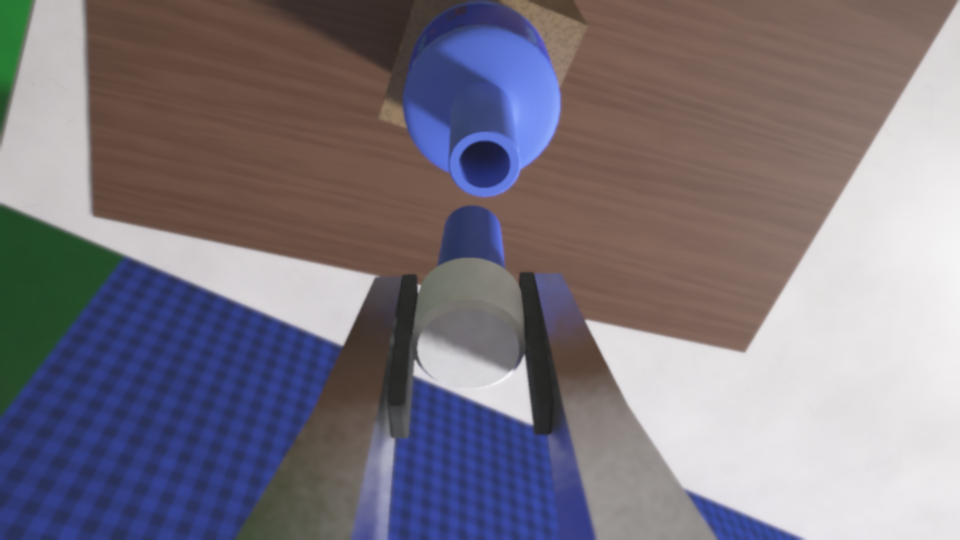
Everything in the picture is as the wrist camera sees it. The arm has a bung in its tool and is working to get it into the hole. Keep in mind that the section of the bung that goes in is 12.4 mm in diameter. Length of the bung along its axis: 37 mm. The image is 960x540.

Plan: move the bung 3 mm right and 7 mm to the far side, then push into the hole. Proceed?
Yes. It's already straight, so go ahead.
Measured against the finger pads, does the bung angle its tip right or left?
right
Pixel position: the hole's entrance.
(484, 164)
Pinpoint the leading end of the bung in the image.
(472, 230)
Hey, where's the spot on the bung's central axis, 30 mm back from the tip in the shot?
(469, 322)
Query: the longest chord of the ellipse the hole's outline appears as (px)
52 px
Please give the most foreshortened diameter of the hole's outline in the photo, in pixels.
48 px
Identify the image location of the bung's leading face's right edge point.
(500, 229)
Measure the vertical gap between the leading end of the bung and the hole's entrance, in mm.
45 mm
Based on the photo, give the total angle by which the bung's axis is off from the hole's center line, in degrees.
1 degree
